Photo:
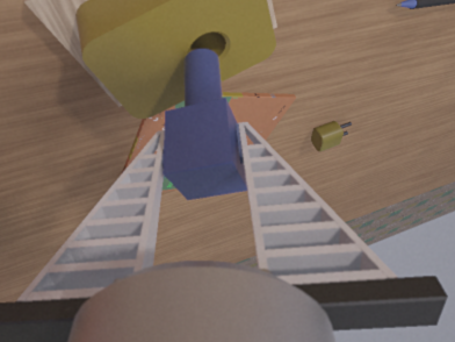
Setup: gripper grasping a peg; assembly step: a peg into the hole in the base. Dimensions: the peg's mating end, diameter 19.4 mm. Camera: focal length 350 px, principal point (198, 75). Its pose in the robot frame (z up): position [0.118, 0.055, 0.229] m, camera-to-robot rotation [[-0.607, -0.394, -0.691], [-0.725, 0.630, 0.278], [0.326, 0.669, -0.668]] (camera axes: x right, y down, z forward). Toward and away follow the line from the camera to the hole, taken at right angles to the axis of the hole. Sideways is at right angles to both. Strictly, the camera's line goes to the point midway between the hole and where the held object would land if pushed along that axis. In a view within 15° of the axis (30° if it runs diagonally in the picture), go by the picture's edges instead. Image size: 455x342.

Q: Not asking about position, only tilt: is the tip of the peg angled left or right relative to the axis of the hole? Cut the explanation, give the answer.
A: Right
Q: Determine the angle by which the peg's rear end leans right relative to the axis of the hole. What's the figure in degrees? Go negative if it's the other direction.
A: -17
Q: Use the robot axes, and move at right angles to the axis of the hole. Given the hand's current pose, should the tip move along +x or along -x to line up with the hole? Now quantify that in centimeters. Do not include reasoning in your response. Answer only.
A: -x, 0.34 cm
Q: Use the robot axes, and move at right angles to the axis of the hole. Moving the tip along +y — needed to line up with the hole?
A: No
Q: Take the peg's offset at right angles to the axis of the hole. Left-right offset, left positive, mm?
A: 6.2 mm
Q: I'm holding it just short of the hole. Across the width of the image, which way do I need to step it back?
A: To the right.
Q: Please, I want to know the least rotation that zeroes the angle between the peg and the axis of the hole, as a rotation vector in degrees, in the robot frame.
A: [16, -8, 0]
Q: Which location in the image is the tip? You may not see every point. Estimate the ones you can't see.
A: (201, 58)
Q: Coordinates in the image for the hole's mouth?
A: (209, 50)
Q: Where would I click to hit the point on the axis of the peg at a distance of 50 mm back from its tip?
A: (205, 135)
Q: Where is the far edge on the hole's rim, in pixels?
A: (215, 61)
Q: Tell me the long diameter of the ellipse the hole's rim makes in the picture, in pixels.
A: 39 px
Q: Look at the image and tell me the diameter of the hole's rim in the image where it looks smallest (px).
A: 27 px
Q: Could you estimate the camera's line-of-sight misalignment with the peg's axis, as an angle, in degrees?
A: 46°
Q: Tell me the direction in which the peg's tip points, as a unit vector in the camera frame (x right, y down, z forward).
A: [-0.03, -0.75, 0.66]
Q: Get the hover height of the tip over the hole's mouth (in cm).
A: 0.43 cm
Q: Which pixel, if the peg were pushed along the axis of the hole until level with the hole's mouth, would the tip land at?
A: (198, 53)
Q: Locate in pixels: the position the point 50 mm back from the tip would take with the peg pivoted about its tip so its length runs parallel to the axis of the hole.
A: (236, 127)
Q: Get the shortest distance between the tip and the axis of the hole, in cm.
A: 0.64 cm
